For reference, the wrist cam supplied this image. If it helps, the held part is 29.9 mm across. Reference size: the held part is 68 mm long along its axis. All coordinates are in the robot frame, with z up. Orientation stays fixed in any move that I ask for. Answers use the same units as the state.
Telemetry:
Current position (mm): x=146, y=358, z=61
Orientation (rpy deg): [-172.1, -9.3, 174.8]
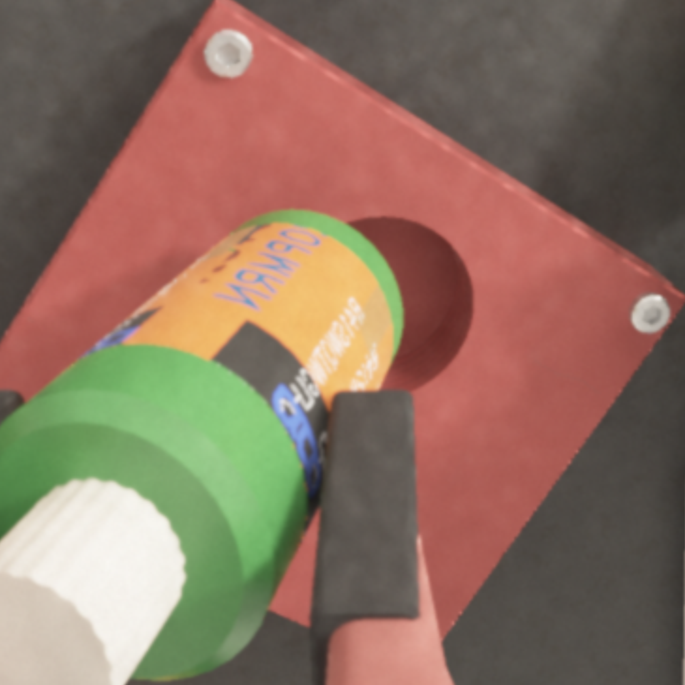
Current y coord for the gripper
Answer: 358
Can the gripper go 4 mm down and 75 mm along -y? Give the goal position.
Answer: x=146, y=283, z=57
